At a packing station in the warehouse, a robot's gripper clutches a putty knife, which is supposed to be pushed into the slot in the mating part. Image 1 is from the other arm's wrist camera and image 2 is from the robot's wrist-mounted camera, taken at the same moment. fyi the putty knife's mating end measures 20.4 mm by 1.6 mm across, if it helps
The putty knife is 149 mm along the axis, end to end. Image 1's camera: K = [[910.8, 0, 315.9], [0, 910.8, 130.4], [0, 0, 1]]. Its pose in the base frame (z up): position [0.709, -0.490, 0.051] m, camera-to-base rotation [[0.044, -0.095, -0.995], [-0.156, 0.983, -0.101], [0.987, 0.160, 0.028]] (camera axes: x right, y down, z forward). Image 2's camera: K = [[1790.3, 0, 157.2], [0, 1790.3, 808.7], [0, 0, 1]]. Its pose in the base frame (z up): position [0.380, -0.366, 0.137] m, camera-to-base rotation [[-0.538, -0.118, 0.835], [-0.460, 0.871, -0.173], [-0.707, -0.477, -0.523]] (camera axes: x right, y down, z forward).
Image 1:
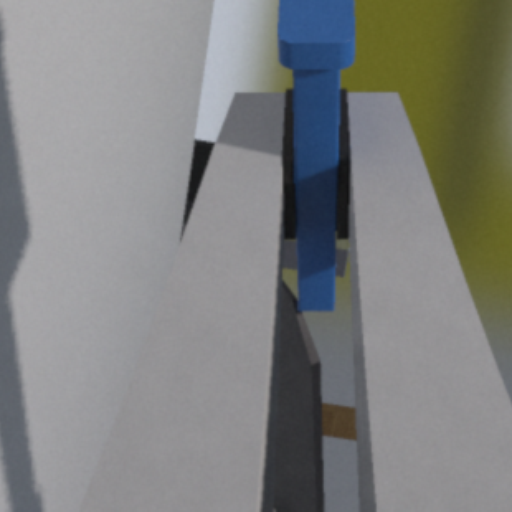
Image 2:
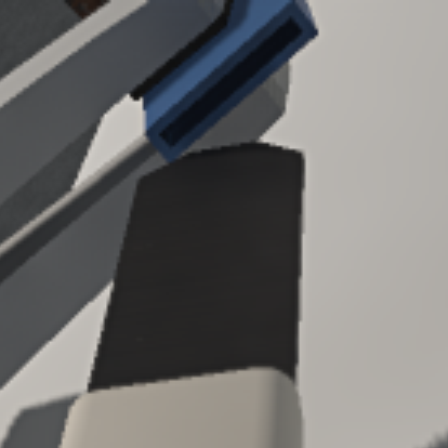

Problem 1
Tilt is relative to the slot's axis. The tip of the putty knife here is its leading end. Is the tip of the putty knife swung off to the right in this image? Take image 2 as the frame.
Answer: Yes.
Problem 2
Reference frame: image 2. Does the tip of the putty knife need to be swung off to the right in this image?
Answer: No.
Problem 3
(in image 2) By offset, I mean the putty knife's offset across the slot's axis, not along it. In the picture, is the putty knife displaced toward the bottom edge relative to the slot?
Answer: Yes
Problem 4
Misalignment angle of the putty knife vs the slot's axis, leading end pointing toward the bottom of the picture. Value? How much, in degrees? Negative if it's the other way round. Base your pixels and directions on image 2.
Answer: -2.9
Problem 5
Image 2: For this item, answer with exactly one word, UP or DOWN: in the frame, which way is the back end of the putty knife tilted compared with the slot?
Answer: DOWN
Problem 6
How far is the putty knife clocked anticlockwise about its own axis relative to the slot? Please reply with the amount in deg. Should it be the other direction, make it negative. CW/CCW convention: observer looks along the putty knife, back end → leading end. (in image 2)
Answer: -29.9
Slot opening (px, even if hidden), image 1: (316, 245)
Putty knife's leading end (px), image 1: (280, 280)
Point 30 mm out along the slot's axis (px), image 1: (316, 356)
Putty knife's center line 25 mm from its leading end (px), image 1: (287, 385)
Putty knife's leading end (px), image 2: (224, 149)
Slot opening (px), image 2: (229, 83)
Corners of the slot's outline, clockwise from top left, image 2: (158, 133), (291, 16), (303, 32), (170, 148)
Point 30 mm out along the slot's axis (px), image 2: (241, 154)
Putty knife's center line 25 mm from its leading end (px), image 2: (214, 223)
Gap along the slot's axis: 2 mm
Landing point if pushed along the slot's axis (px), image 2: (223, 145)
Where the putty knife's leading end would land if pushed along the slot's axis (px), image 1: (280, 273)
